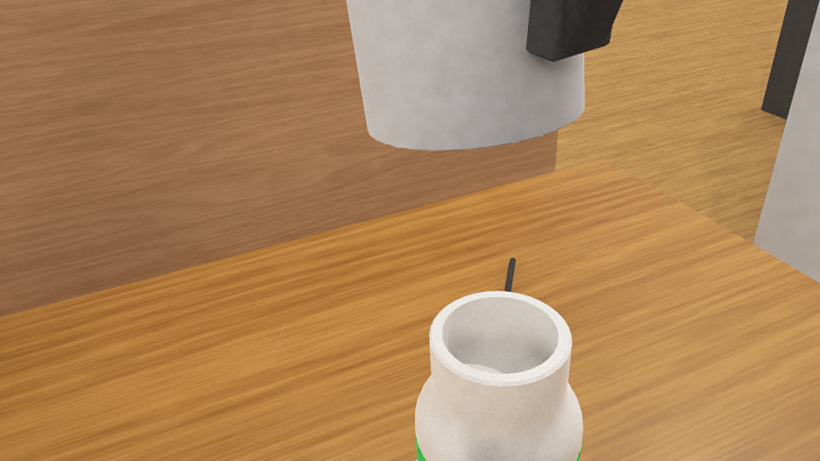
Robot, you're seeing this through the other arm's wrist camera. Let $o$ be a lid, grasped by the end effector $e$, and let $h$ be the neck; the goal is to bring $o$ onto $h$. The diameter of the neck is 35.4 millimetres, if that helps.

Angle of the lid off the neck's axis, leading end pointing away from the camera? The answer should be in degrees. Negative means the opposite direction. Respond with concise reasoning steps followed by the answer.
If it were straight, the lid would be seen about 69° from end-on
It's seen about 74° from end-on
Its back end leans 74 - 69 = 5° away from the camera, so its leading end points towards the camera
=> -5
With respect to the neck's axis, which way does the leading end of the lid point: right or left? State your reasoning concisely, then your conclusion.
Leading end at (473, 115)
10 mm back along its center line: (468, 60)
If it were straight, that would be at (473, 61)
The difference has a component of 5.0 px left
At about 5.67 px/mm, that's 5.0 / 5.67 = 0.9 mm
Its back end leans asin(0.9 / 10) = 5° that way, so its leading end points right
=> right
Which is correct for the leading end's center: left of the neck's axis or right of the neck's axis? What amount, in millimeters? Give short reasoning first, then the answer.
Leading end at (473, 115), neck at (499, 332)
Gap along the axis ≈ 62.2 mm
Pushed straight on, it lands at (474, 364)
Its miss has a component of 24.8 px left
Scale that way ≈ 4.13 px/mm
Offset = 24.8 / 4.13 = 6.0 mm
=> left, 6.0 mm
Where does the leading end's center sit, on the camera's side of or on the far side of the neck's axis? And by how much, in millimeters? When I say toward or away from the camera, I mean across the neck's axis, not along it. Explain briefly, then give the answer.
Leading end at (473, 115), neck at (499, 332)
Gap along the axis ≈ 62.2 mm
Pushed straight on, it lands at (474, 364)
Its miss has a component of 32.5 px towards the camera
Scale that way ≈ 2.8 px/mm
Offset = 32.5 / 2.8 = 11.6 mm
=> camera's side, 11.6 mm
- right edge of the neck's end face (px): (568, 334)
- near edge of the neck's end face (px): (500, 381)
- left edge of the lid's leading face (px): (369, 125)
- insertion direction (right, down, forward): [0.06, 0.85, 0.52]
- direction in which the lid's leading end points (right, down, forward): [0.13, 0.90, 0.42]
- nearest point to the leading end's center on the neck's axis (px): (505, 93)
